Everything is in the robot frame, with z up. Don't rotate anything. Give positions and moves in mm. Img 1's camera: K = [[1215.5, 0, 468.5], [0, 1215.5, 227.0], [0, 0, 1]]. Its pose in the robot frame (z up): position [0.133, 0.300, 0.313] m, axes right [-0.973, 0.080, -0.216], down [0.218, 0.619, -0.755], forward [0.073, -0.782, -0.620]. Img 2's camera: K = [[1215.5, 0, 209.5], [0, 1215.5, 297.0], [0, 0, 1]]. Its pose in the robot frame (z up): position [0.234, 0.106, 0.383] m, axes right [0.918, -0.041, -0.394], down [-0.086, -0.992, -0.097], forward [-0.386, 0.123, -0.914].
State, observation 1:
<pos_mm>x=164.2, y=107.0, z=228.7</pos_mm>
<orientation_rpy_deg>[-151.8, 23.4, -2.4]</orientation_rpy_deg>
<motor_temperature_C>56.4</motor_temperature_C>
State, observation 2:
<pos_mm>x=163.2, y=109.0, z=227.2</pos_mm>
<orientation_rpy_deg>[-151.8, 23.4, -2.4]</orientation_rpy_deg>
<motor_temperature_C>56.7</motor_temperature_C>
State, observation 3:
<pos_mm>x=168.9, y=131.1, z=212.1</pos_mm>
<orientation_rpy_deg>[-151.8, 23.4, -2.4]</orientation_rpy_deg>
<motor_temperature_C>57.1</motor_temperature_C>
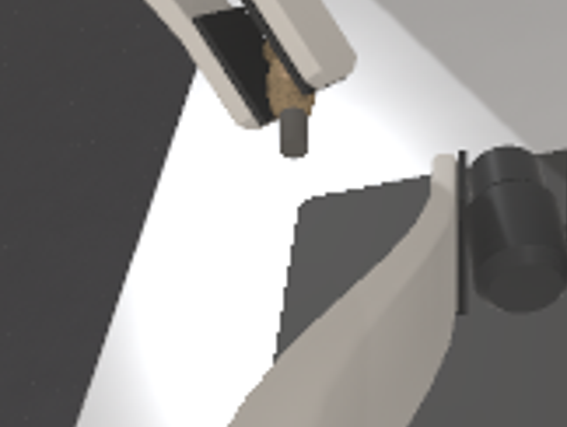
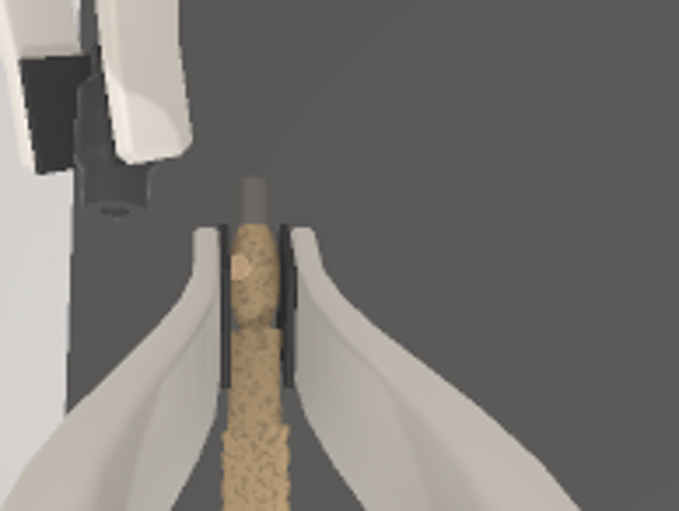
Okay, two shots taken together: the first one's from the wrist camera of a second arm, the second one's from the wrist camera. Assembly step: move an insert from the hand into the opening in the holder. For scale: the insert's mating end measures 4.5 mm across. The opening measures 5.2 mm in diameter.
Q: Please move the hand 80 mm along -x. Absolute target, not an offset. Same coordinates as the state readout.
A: x=88.9, y=131.1, z=212.1
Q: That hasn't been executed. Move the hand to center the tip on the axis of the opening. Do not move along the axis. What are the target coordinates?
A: x=138.6, y=129.3, z=199.9
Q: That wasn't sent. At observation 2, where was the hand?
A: x=163.2, y=109.0, z=227.2
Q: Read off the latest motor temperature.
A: 57.1 C
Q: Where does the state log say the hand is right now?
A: x=168.9, y=131.1, z=212.1
